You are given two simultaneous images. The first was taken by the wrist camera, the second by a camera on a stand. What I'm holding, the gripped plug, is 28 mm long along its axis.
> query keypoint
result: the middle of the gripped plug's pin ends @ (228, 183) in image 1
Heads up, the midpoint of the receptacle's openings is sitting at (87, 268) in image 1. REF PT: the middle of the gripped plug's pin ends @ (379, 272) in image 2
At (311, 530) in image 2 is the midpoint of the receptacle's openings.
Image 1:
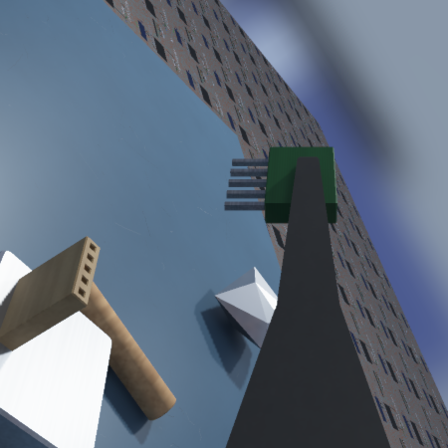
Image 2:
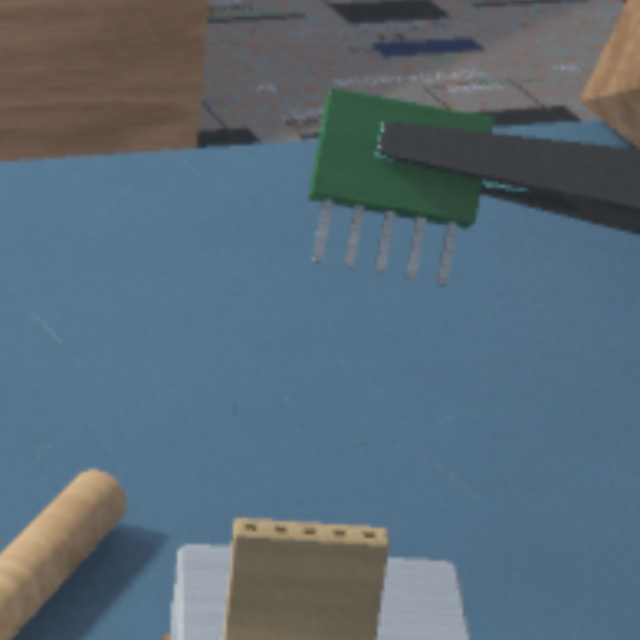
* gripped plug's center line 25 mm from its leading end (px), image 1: (325, 183)
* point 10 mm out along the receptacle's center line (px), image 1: (115, 251)
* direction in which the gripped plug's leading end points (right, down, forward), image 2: [-0.19, 0.98, -0.04]
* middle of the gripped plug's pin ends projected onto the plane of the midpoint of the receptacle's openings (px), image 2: (345, 539)
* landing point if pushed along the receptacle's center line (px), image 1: (78, 276)
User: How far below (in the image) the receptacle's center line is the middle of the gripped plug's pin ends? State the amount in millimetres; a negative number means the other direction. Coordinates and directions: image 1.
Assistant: 0.4
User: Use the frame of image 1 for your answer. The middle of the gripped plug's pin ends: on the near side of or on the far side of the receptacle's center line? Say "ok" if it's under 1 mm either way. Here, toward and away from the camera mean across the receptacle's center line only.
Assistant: near side
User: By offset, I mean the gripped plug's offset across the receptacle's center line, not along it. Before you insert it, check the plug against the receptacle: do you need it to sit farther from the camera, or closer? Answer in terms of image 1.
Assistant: Farther
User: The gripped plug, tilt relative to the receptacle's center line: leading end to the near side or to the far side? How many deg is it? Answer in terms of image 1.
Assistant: near side, 9°
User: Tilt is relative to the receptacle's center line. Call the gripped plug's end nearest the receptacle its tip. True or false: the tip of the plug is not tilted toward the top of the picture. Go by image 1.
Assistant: False
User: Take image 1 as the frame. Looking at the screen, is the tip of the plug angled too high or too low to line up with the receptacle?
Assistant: Too high
